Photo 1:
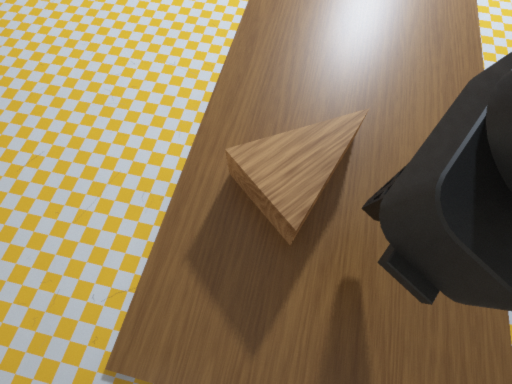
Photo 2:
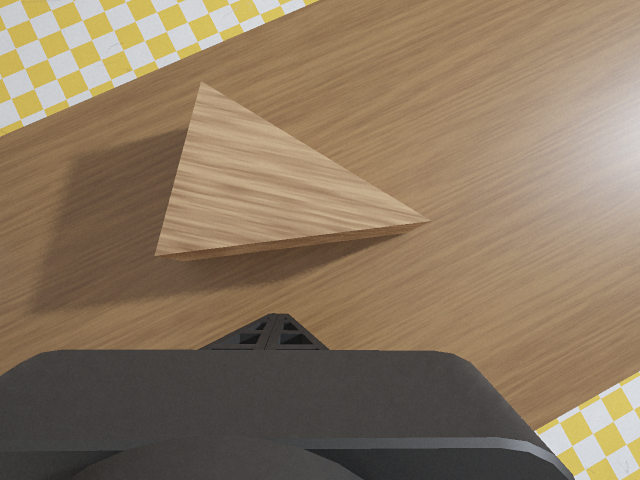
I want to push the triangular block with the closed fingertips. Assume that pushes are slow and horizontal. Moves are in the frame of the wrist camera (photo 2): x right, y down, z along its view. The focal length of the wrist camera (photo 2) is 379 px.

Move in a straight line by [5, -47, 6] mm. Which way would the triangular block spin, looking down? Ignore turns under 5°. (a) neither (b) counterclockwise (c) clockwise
b

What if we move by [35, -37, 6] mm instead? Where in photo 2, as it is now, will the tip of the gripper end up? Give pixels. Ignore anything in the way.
[364, 232]

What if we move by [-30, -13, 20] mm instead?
[217, 287]
